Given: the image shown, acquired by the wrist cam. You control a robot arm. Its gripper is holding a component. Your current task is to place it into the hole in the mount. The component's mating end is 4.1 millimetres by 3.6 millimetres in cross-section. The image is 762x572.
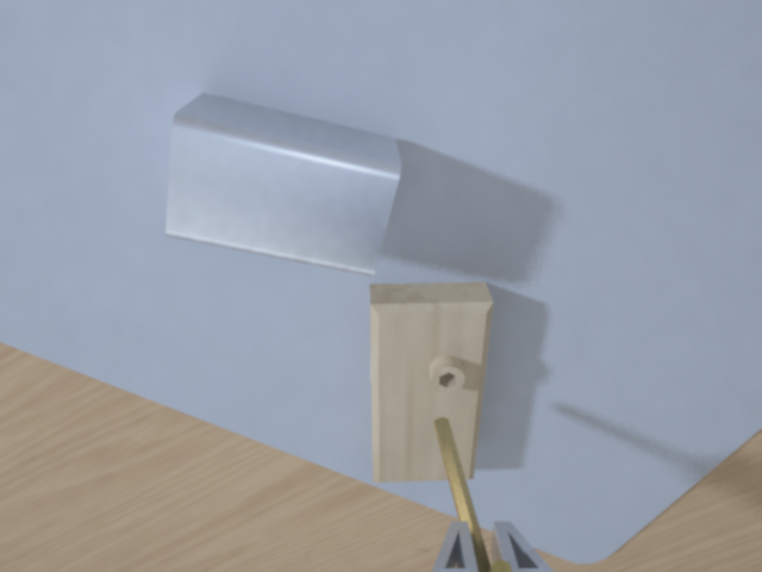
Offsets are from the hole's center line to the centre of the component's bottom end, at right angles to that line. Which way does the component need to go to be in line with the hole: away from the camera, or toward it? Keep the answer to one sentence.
It needs to go toward the camera.
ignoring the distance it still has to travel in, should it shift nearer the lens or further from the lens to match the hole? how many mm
nearer the lens, 7.2 mm
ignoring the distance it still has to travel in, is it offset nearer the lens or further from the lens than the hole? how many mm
further from the lens, 7.2 mm
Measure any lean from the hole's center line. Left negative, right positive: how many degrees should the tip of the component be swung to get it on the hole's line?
4°
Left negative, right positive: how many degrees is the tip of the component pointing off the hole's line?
-4°
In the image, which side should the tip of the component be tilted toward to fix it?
Right
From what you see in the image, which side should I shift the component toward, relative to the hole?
The right
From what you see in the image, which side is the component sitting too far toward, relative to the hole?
The left
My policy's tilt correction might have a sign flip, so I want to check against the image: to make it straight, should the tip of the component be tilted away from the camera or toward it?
The tip should be tilted away from the camera.
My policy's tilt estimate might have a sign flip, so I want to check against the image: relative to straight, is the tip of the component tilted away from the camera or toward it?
The tip is tilted toward the camera.
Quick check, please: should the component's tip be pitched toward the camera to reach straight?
No
